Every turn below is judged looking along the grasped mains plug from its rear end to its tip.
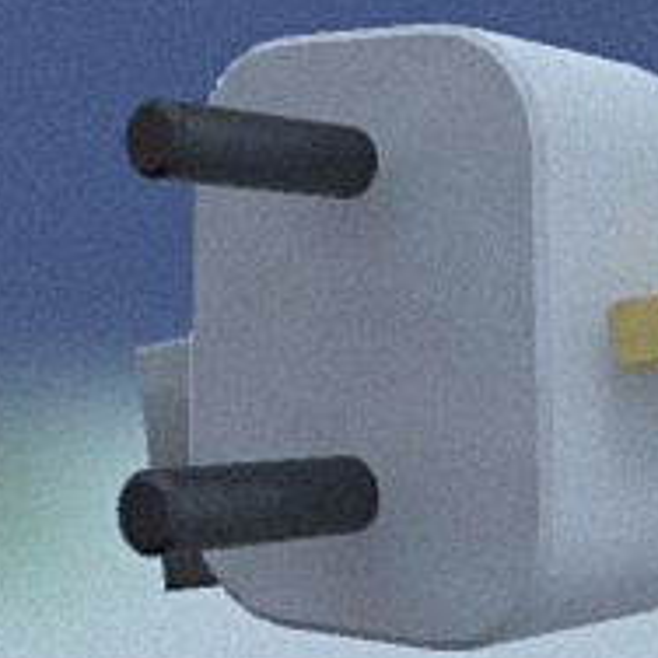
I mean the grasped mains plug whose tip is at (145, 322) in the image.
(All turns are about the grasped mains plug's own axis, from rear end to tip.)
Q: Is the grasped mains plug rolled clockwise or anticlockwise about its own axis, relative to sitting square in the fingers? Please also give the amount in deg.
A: 11 degrees anticlockwise
